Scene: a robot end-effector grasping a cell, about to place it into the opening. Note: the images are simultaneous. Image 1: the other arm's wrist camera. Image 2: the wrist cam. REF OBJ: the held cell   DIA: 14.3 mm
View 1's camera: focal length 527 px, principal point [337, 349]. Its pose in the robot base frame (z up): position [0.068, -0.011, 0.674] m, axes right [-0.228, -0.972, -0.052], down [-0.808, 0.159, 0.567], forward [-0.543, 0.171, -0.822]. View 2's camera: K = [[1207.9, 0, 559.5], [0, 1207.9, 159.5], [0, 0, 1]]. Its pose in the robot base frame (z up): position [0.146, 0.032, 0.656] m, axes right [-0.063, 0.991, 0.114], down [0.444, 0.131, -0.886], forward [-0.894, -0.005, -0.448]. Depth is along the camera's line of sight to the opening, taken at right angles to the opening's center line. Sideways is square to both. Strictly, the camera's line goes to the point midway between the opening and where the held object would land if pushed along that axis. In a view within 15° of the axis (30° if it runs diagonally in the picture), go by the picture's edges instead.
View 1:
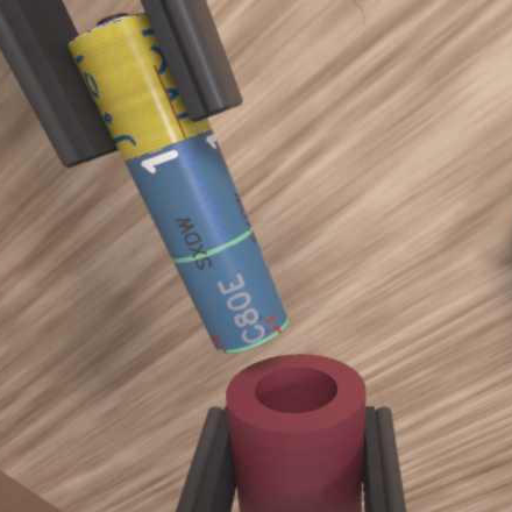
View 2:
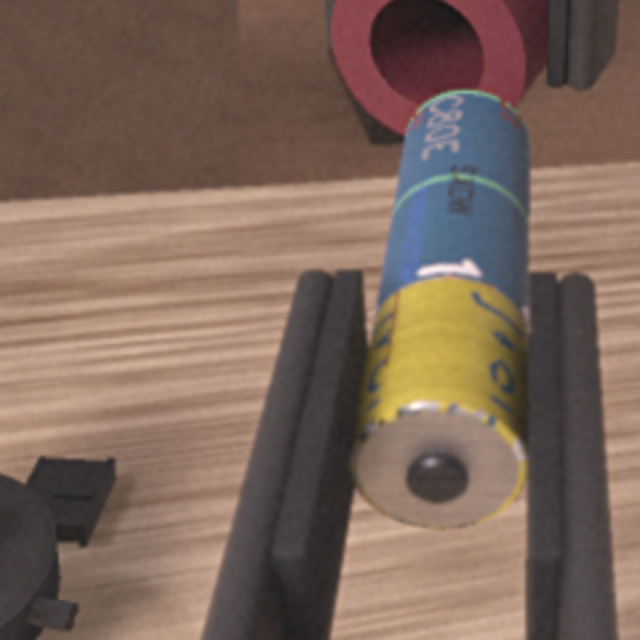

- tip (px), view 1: [252, 333]
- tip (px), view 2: [468, 143]
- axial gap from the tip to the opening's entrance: 7.5 mm
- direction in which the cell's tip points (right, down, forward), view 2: [-0.02, -0.54, 0.84]
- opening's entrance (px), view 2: [426, 52]
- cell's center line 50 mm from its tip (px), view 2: [438, 472]
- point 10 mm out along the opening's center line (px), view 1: [294, 339]
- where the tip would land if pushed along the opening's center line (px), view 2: [490, 113]
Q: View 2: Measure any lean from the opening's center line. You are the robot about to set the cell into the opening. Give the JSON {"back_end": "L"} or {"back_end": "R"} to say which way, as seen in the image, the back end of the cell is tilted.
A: {"back_end": "R"}
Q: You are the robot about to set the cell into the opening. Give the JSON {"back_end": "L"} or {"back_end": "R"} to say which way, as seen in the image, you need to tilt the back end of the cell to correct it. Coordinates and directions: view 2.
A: {"back_end": "L"}
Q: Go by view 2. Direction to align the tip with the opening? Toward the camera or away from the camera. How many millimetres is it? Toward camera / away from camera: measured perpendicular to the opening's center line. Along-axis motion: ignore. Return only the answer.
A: toward, 0.8 mm
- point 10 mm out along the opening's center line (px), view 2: [391, 88]
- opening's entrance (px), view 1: [296, 388]
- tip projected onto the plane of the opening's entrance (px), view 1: [255, 368]
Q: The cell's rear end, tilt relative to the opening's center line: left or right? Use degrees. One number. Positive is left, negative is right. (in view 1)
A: 18
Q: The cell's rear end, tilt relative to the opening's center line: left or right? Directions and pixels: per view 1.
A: left
